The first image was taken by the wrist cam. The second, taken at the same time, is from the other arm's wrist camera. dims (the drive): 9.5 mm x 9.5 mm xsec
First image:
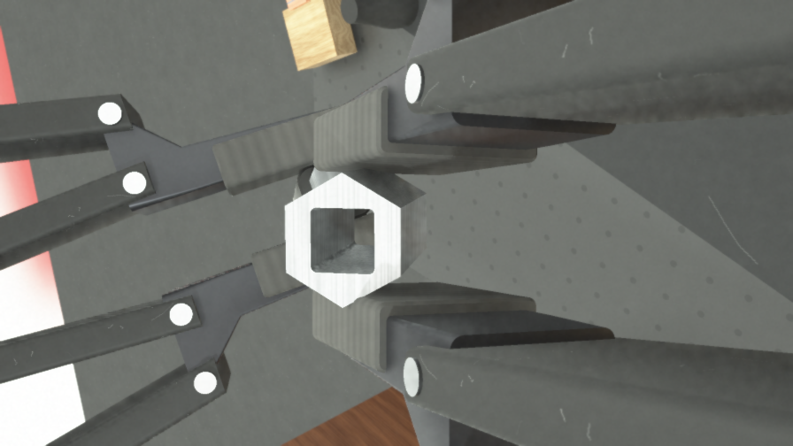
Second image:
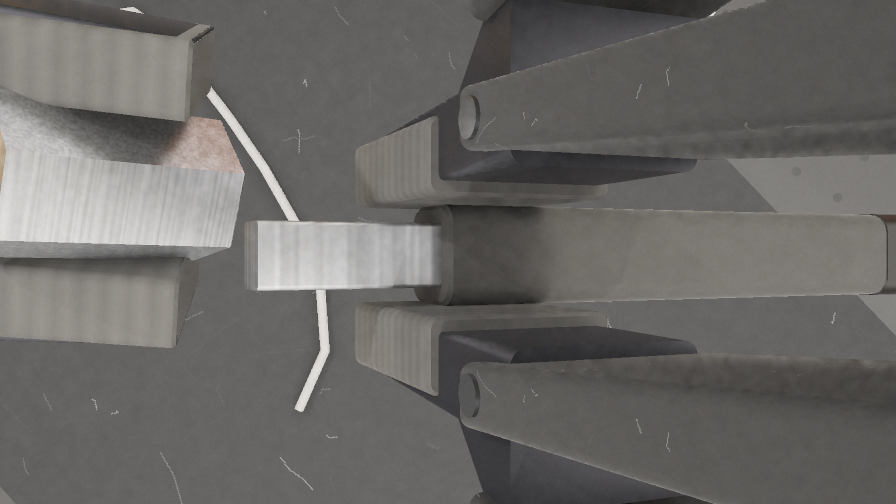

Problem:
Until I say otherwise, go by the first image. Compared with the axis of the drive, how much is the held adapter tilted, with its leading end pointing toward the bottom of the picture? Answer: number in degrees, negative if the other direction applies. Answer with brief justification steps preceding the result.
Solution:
Leading end at (380, 219)
20 mm back along its center line: (356, 233)
If it were straight, that would be at (395, 216)
The difference has a component of 16.5 px toward the bottom of the picture
At about 6.18 px/mm, that's 16.5 / 6.18 = 2.7 mm
Its rear end leans asin(2.7 / 20) = 8° that way, so its leading end points toward the top of the picture
Answer: -8
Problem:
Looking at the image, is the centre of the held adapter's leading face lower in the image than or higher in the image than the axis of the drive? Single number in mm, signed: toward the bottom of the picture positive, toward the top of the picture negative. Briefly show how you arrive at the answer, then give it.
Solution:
Leading end at (380, 219), drive at (344, 183)
Gap along the axis ≈ 5.1 mm
Pushed straight on, it lands at (376, 220)
Its miss has a component of 36.9 px toward the bottom of the picture
Scale that way ≈ 5.14 px/mm
Offset = 36.9 / 5.14 = 7.2 mm
Answer: 7.2
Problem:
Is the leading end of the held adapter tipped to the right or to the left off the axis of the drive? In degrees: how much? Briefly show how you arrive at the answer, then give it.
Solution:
Leading end at (380, 219)
20 mm back along its center line: (356, 233)
If it were straight, that would be at (395, 216)
The difference has a component of 38.6 px to the left
At about 6.14 px/mm, that's 38.6 / 6.14 = 6.3 mm
Its rear end leans asin(6.3 / 20) = 18° that way, so its leading end points to the right
Answer: right, 18°
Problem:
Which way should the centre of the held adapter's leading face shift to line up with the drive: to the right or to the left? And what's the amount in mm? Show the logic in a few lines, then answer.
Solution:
Leading end at (380, 219), drive at (344, 183)
Gap along the axis ≈ 5.1 mm
Pushed straight on, it lands at (376, 220)
Its miss has a component of 32.8 px to the right
Scale that way ≈ 5.12 px/mm
Offset = 32.8 / 5.12 = 6.4 mm
Answer: left, 6.4 mm
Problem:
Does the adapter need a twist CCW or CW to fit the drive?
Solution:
It needs a 19° twist CCW.
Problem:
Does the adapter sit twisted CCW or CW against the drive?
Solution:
It sits twisted 19° CW.
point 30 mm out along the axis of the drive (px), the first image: (359, 169)
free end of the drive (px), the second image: (250, 255)
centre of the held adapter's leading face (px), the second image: (209, 191)
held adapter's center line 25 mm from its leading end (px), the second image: (17, 176)
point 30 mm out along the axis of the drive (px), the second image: (6, 255)
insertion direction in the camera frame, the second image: [0.91, 0.00, 0.41]
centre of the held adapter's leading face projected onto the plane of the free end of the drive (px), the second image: (245, 193)
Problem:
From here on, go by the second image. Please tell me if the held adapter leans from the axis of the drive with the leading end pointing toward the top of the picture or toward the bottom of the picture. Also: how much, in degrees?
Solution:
down, 2°
